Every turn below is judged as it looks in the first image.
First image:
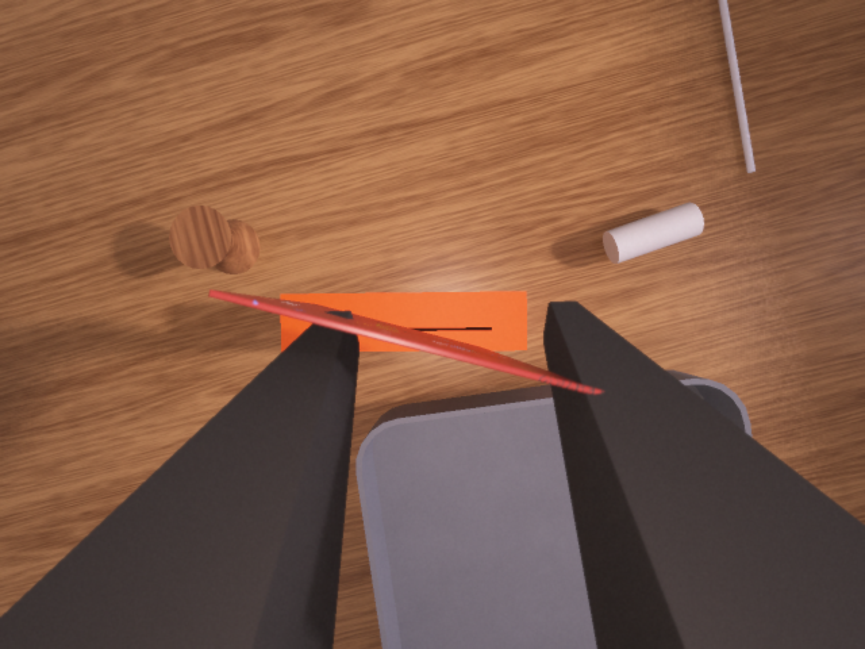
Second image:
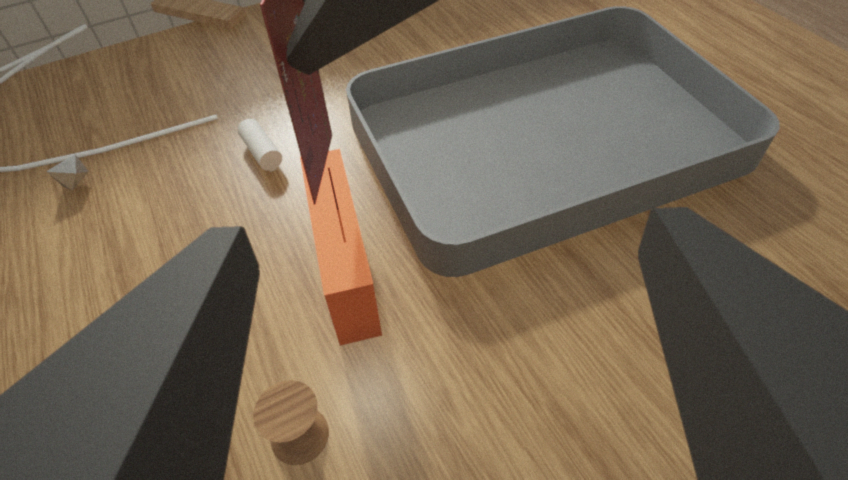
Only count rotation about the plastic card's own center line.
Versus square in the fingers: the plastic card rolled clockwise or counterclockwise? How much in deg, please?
clockwise, 17.2°
